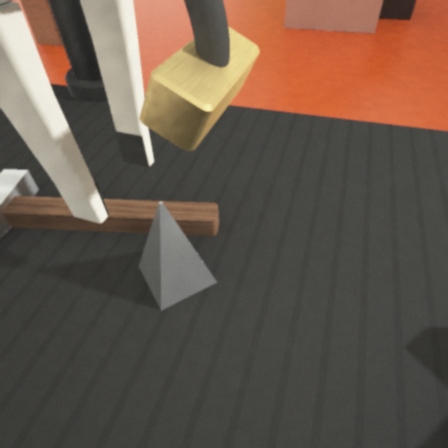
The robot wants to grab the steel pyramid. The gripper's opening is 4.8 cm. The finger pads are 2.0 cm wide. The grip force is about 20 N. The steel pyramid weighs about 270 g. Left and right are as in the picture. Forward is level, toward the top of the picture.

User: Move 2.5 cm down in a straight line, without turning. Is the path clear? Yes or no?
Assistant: Yes
